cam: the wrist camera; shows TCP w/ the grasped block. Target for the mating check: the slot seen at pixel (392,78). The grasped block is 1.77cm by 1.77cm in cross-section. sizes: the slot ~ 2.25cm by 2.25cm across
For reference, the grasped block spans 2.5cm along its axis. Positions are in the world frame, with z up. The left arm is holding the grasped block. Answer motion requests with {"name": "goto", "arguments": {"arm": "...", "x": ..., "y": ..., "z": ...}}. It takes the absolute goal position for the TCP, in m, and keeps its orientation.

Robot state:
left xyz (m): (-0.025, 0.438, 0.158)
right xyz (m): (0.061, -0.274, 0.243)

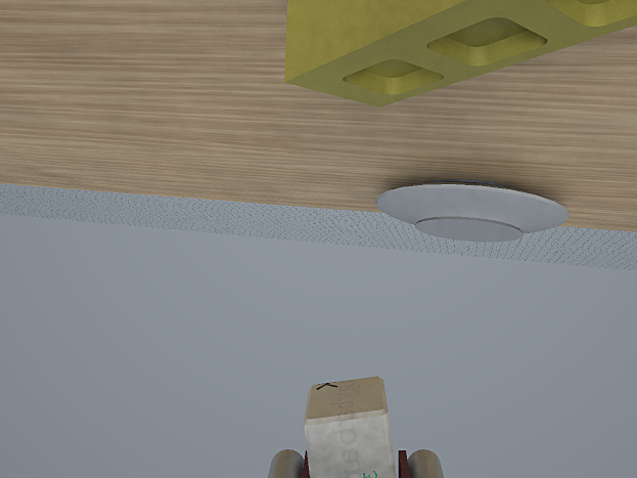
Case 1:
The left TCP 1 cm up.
{"name": "goto", "arguments": {"arm": "left", "x": -0.025, "y": 0.438, "z": 0.168}}
